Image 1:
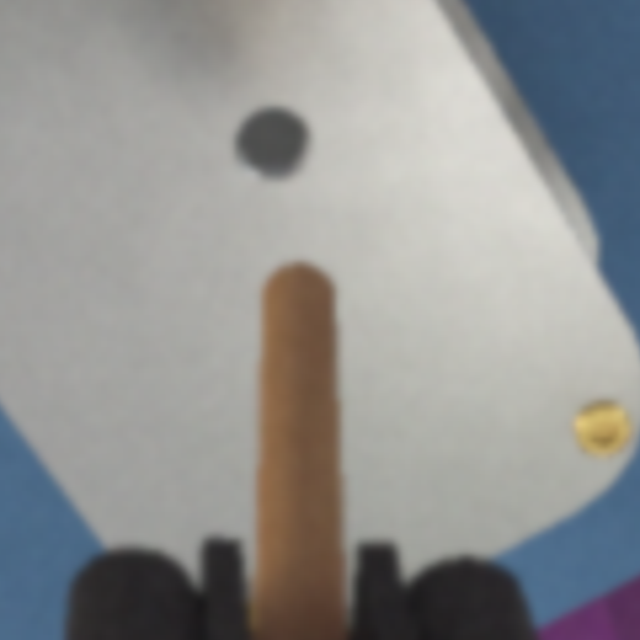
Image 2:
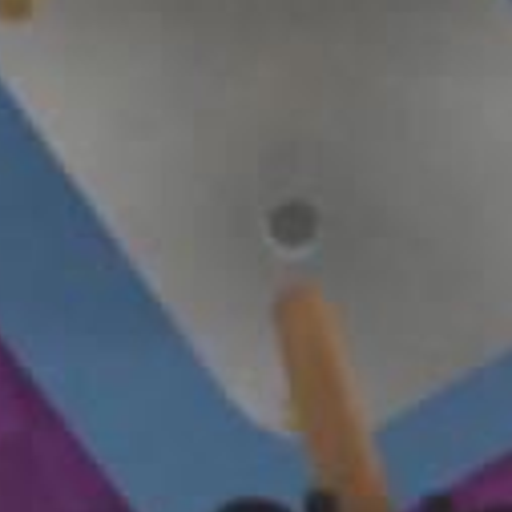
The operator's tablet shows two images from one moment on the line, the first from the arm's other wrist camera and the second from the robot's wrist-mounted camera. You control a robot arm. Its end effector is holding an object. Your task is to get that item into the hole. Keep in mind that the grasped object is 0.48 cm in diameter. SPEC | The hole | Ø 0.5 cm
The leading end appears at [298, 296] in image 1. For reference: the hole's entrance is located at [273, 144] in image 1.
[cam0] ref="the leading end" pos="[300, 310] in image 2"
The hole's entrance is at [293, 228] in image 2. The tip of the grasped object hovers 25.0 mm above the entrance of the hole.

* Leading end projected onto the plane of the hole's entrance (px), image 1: [283, 161]
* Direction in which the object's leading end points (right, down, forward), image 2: [-0.06, -0.46, 0.89]
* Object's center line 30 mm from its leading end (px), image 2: [340, 456]

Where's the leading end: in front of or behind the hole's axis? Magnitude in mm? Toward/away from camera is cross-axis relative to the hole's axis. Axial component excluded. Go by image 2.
In front, 1 mm

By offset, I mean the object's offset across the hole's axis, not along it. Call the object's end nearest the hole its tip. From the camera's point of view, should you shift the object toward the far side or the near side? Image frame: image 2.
The far side
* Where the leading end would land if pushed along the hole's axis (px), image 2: [285, 215]

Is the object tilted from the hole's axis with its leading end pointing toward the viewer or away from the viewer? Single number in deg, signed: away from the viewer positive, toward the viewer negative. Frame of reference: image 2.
1
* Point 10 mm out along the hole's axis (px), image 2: [299, 264]
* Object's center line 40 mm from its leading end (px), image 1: [300, 620]

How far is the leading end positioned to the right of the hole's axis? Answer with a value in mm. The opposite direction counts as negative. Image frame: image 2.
-1
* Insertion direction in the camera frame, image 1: [0.03, -0.50, 0.86]
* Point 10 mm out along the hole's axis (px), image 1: [278, 194]
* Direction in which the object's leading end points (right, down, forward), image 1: [0.07, -0.52, 0.85]
